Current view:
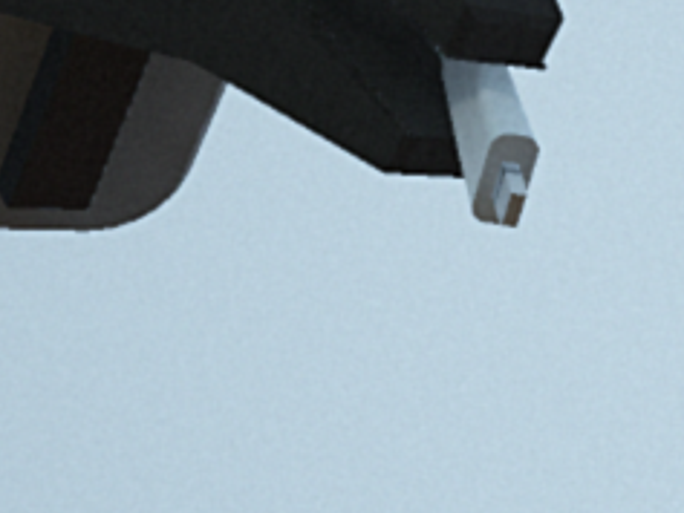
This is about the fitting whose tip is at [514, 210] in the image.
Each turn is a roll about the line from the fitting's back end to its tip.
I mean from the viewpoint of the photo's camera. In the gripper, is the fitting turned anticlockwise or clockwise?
anticlockwise
